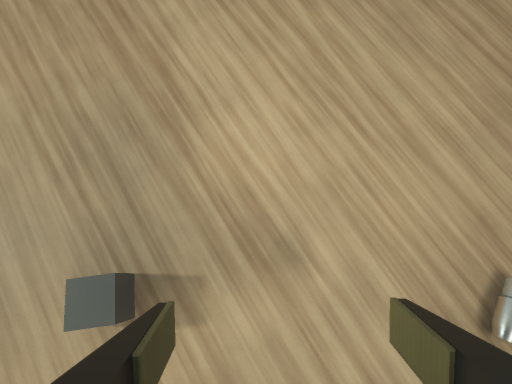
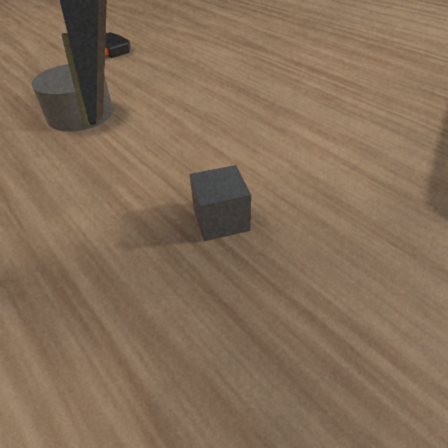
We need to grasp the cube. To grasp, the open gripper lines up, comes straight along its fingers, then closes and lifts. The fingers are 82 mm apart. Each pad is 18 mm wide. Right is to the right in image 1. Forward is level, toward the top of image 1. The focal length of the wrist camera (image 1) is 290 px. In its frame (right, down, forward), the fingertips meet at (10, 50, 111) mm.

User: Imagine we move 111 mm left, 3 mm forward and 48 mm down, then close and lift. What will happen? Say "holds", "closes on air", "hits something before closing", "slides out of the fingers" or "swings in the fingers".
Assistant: holds
